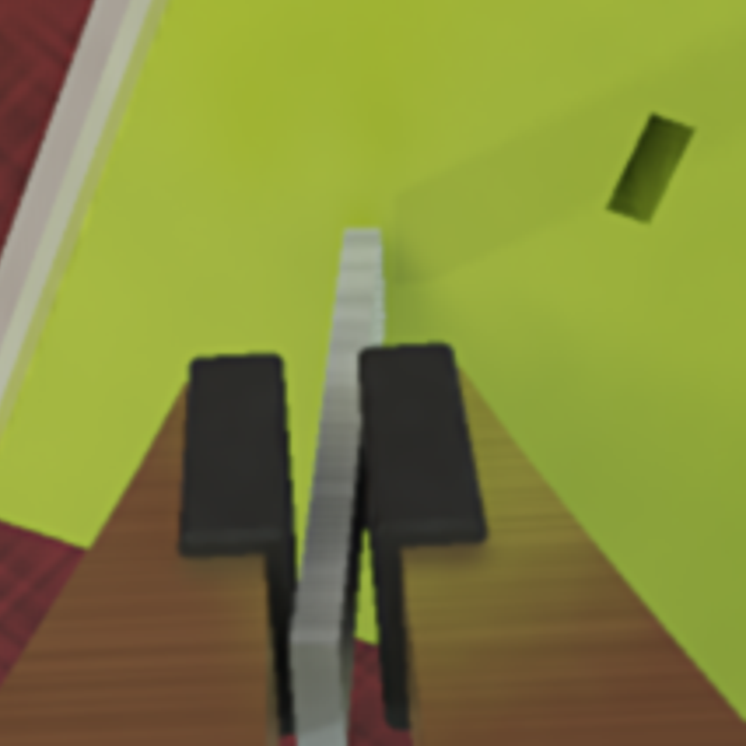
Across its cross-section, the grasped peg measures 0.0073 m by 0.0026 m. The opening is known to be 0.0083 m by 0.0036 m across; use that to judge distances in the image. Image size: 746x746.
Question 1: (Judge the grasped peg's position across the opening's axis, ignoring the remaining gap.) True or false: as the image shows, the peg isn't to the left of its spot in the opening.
False

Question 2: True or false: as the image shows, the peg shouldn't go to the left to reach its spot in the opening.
True

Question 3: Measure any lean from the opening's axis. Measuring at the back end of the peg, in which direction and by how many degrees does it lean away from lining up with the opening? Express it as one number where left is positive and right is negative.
+5°

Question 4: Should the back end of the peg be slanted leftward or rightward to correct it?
It should be slanted rightward.

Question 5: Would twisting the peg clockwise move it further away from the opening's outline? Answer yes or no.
No

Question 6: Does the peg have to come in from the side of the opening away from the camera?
Yes

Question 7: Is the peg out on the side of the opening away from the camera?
Yes

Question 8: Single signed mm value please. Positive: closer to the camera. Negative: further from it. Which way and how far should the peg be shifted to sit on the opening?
1.8
